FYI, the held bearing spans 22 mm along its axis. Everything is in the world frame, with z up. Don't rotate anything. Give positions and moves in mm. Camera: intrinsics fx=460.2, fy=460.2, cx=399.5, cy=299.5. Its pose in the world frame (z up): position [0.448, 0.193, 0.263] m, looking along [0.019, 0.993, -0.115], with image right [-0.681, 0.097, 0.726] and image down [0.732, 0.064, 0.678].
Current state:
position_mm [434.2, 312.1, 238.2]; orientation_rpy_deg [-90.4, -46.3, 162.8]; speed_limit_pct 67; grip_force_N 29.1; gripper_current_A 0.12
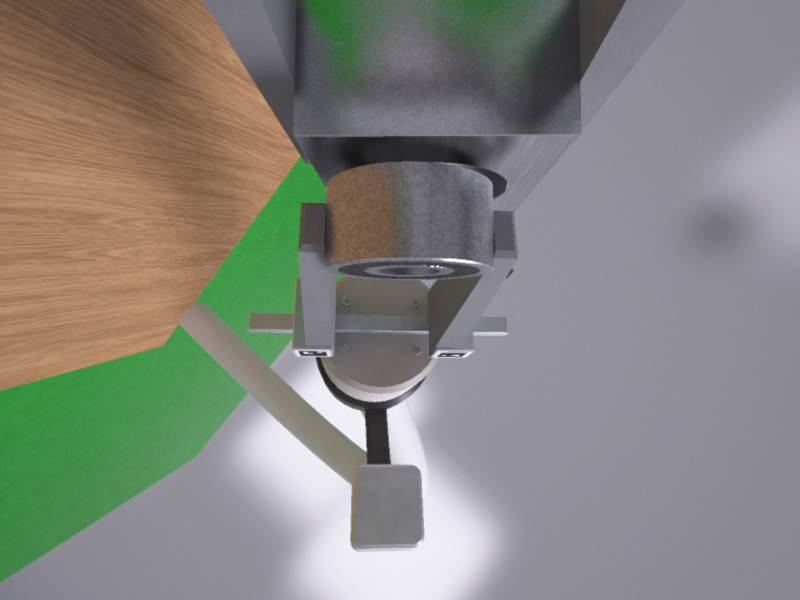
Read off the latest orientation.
[-90.4, -46.3, 162.8]

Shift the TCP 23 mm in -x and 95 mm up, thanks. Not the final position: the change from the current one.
[-23.0, 0.0, 95.0]

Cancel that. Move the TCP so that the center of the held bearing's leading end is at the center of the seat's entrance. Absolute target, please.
[427.2, 327.0, 238.7]
